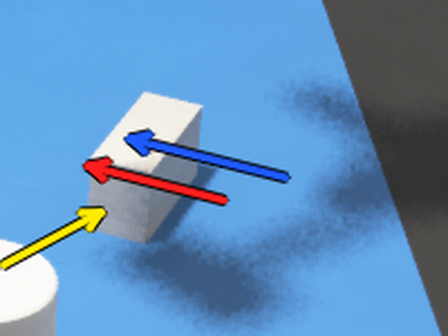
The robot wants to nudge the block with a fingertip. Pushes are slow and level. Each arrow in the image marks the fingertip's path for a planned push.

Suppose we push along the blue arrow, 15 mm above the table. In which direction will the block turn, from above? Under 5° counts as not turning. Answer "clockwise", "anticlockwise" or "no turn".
anticlockwise

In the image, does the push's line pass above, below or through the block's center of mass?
Above it

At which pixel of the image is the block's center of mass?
(145, 166)

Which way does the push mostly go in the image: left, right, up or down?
left

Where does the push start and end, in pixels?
From (285, 177) to (129, 139)
